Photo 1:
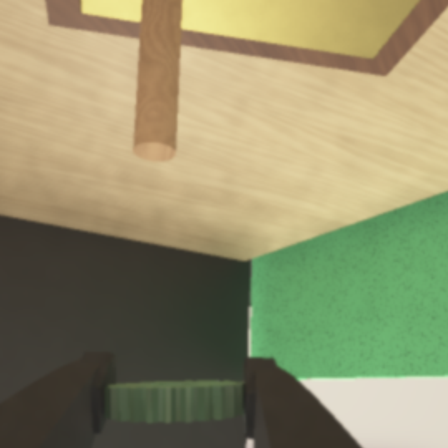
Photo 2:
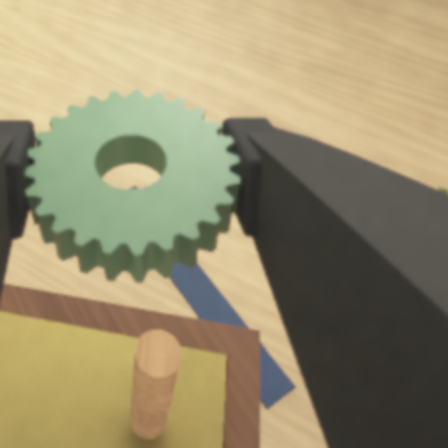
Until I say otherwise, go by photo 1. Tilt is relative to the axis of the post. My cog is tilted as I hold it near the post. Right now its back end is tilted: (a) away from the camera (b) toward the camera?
a
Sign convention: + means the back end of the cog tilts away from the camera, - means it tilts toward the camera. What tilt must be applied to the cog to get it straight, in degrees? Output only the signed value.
-4
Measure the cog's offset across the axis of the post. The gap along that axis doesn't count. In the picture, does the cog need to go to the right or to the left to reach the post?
It needs to go to the left.
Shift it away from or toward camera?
Toward
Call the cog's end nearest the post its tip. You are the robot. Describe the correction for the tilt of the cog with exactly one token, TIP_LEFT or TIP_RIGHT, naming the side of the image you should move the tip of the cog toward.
TIP_RIGHT
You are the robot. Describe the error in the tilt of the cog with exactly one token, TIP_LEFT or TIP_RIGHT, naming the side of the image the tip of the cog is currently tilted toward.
TIP_LEFT
